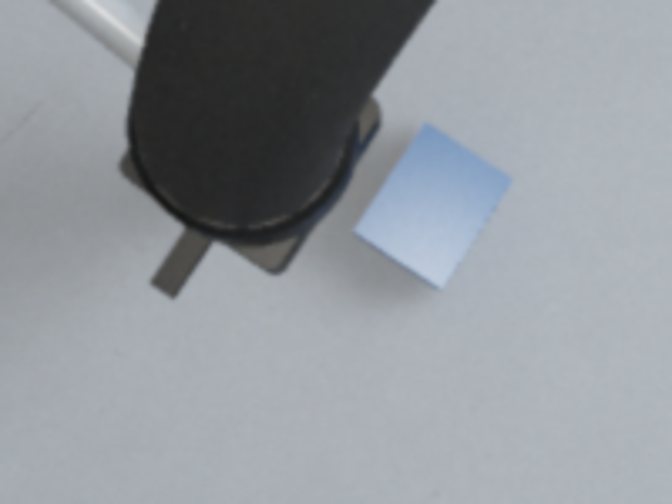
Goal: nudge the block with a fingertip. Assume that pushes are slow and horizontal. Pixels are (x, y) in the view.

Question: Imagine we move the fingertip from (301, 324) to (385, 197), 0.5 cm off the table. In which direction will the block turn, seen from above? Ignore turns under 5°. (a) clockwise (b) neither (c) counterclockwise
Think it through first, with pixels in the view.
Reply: In the view, it goes mostly up.
The center of mass is at (433, 207).
The push's line passes left of the center of mass.
Pushing up, left of the center of mass, turns it clockwise.
Answer: a
